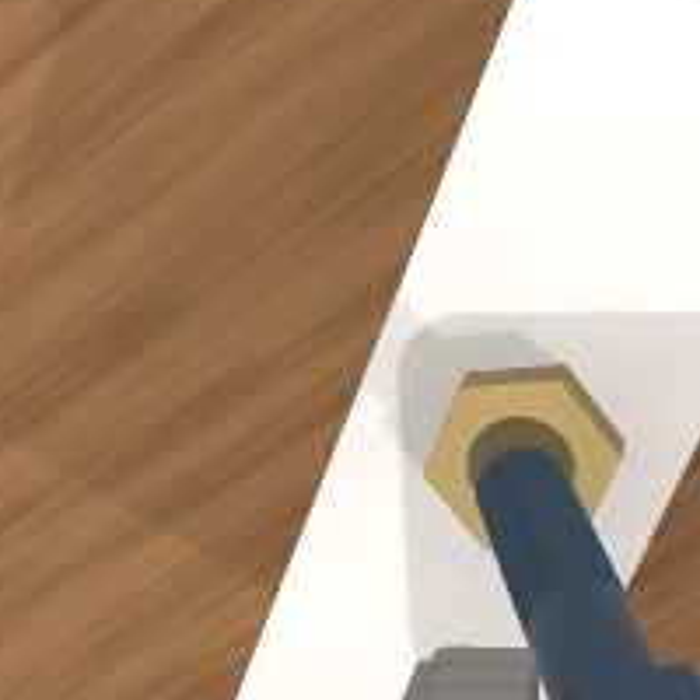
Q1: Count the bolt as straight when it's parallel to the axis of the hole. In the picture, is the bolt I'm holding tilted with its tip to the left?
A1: Yes
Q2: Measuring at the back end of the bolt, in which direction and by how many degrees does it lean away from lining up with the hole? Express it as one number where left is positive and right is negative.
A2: -17°
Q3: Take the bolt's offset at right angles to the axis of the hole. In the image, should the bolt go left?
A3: Yes
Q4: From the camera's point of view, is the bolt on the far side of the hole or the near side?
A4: The far side
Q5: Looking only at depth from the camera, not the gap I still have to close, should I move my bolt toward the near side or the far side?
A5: Toward the near side.
